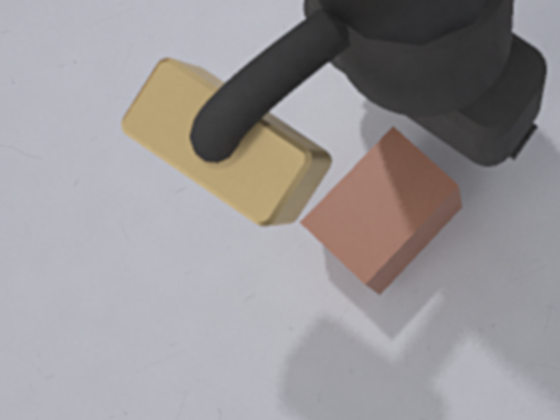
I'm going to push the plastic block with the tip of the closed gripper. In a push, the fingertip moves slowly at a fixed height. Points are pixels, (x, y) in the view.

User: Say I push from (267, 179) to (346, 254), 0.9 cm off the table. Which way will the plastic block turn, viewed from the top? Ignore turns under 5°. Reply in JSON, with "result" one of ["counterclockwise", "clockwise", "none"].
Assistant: {"result": "counterclockwise"}
